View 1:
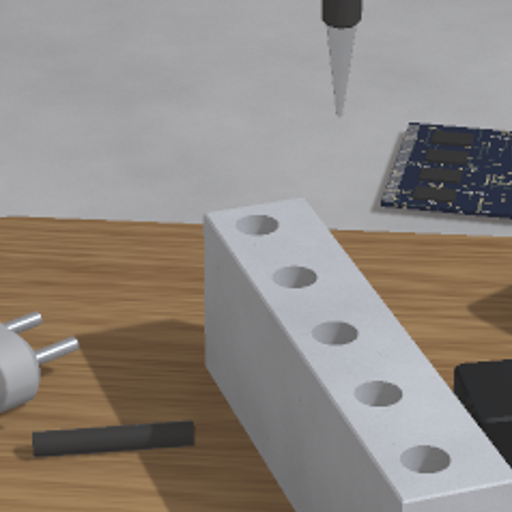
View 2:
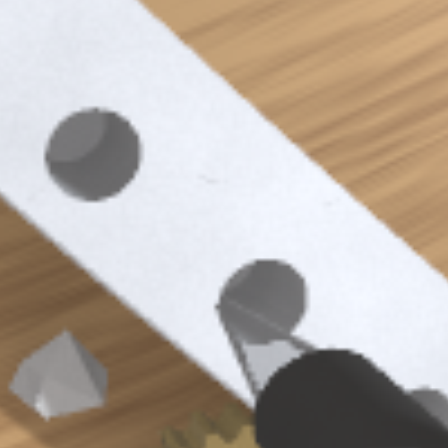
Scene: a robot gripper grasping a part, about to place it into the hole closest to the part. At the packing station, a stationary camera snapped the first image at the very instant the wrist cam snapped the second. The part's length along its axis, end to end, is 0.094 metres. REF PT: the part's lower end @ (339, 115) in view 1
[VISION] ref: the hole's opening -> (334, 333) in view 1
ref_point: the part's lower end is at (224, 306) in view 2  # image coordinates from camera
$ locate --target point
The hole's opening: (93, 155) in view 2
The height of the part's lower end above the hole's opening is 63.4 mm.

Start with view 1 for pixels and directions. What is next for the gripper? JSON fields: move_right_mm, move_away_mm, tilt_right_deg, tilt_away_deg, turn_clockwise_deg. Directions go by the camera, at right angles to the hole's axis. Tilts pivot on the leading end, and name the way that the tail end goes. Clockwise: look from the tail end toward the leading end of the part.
{"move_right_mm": 0.1, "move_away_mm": 0.7, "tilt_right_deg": 0, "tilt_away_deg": 0, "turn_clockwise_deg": 0}
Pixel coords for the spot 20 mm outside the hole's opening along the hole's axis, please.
(336, 266)
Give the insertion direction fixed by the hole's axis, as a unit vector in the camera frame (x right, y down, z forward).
[0.02, 0.83, 0.56]
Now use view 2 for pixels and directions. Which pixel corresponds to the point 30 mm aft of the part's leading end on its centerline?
(340, 432)
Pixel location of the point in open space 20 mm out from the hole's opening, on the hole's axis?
(123, 189)
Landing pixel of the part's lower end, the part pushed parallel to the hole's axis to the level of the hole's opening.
(95, 160)
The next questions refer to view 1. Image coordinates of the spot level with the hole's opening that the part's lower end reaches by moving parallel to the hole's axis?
(334, 334)
